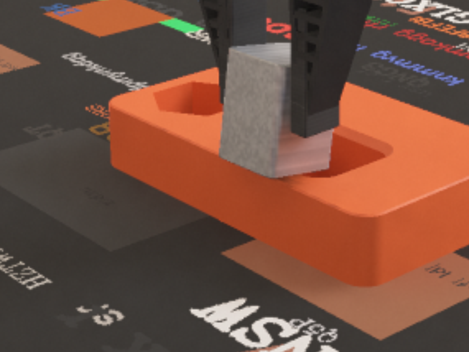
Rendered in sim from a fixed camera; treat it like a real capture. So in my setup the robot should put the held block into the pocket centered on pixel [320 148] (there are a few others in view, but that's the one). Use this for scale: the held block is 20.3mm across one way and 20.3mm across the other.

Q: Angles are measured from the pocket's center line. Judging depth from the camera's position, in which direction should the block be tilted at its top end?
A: Toward the camera's position

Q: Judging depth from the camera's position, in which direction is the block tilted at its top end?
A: Away from the camera's position

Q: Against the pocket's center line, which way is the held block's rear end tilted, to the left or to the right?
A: Right

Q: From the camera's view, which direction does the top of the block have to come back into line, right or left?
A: Left

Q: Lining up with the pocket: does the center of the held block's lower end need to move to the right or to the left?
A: Right

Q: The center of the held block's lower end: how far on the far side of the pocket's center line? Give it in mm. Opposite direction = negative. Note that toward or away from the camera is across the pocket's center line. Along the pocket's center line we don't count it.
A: -13.4

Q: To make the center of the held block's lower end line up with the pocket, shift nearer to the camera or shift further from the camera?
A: Further
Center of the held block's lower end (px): (273, 162)
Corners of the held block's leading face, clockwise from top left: (214, 156), (276, 146), (332, 169), (270, 180)
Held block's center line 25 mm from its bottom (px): (283, 63)
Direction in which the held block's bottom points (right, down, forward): [-0.10, 0.97, 0.20]
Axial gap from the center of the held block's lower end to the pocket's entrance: 1.8 mm
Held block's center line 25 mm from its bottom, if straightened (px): (273, 65)
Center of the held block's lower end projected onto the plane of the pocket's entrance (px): (273, 169)
